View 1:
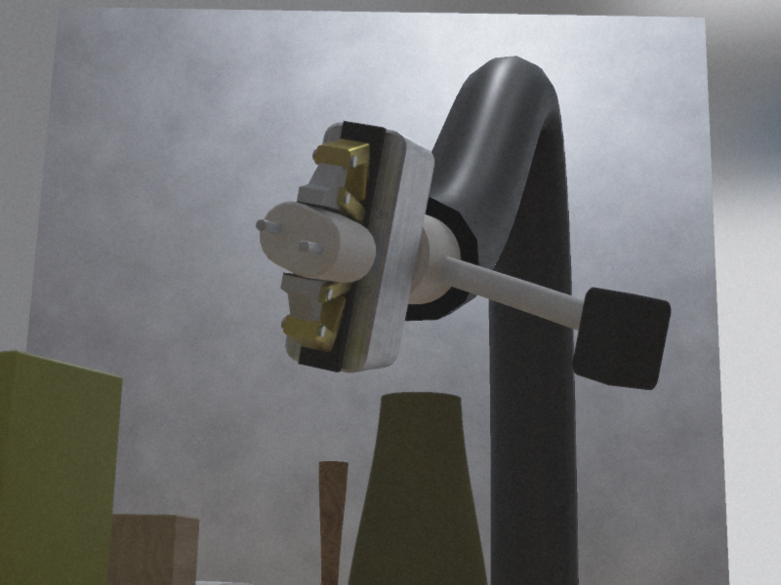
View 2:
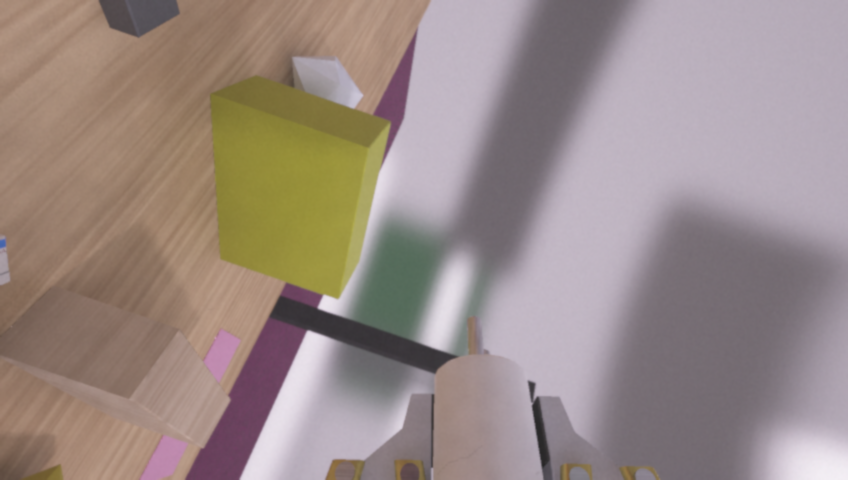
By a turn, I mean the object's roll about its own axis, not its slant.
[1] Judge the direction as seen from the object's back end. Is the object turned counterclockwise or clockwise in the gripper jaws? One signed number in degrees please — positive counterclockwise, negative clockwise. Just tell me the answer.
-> 14
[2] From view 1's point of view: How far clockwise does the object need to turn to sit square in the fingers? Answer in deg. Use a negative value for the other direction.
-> -14
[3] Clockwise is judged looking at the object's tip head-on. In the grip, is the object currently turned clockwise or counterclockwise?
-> Clockwise
